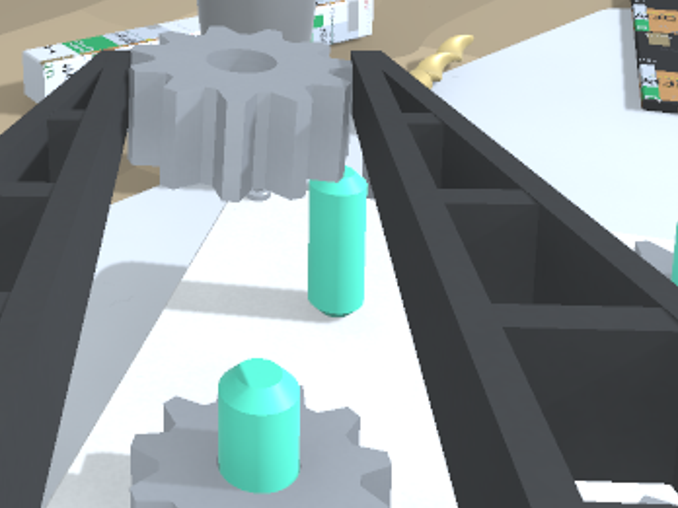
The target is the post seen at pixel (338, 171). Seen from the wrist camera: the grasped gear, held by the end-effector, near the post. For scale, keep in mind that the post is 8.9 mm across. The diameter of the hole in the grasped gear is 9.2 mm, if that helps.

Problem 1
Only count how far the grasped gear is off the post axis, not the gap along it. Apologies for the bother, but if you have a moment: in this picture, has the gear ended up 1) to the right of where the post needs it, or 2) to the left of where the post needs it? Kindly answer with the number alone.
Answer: 2

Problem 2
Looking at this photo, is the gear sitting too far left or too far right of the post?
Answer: It's sitting too far left.

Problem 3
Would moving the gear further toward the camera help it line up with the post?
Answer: No

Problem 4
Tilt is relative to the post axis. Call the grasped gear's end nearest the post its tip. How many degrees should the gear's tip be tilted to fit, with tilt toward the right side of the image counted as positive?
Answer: 3°

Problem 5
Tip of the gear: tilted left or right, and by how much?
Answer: Left by 3°
